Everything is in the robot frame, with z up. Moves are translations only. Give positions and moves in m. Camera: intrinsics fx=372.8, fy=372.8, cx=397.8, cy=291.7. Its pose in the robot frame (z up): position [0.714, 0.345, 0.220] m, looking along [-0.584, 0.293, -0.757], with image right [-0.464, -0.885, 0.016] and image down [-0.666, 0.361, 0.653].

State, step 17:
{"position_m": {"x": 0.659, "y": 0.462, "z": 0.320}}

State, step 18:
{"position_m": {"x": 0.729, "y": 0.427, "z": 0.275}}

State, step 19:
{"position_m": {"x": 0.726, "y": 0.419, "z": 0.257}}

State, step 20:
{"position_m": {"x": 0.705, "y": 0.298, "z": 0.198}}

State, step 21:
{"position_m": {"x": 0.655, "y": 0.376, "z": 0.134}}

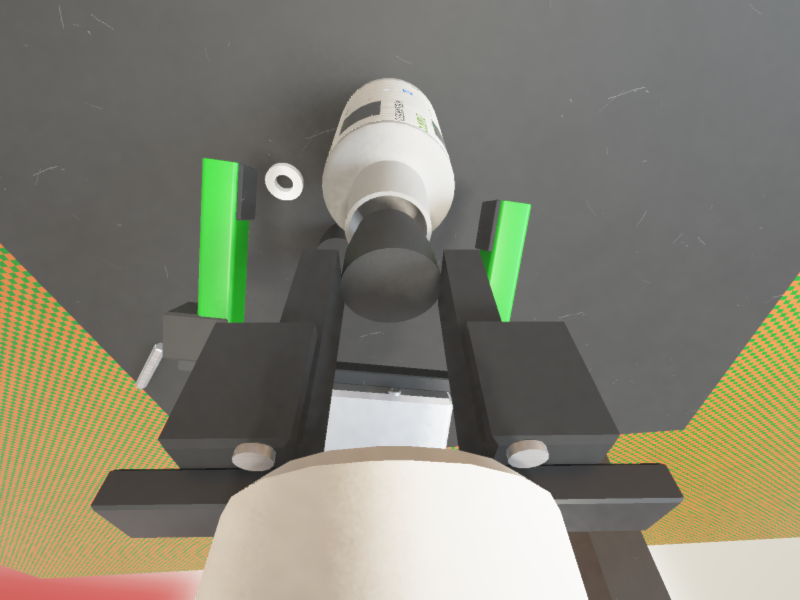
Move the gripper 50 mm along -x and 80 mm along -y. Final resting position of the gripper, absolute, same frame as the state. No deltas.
{"x": 0.605, "y": 0.296, "z": 0.134}

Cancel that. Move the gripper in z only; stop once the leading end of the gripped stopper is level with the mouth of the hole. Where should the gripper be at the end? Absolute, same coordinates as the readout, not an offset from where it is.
{"x": 0.655, "y": 0.376, "z": 0.126}
